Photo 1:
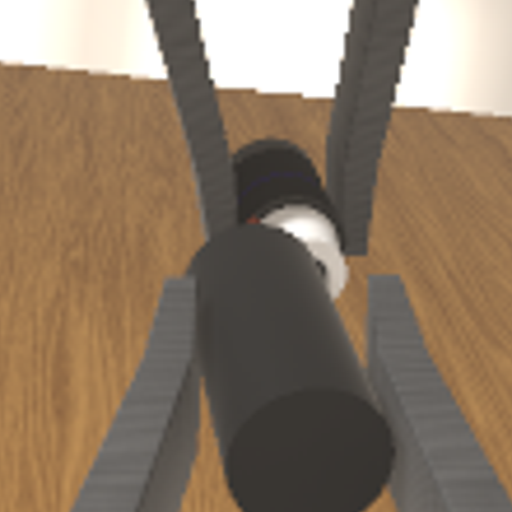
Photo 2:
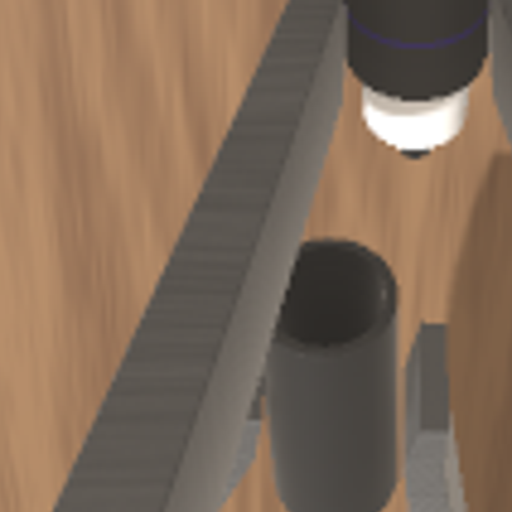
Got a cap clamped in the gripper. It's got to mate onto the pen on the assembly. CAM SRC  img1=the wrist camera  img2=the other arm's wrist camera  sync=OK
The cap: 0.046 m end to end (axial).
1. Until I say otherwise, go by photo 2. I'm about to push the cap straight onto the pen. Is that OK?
No. Shift the cap 12.6 mm right and 11.6 mm away from the camera. Then guide it straight on.
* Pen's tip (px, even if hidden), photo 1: (313, 297)
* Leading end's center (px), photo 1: (251, 286)
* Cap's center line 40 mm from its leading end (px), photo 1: (301, 436)
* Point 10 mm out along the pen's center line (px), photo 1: (325, 327)
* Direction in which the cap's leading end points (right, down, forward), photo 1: [-0.17, -0.41, 0.90]
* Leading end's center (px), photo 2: (326, 295)
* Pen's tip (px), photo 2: (415, 146)
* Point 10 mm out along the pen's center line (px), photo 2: (414, 192)
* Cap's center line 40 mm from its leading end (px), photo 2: (335, 449)
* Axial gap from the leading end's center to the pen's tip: 17.3 mm
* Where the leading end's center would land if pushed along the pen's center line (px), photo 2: (322, 216)
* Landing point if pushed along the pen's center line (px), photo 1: (234, 235)
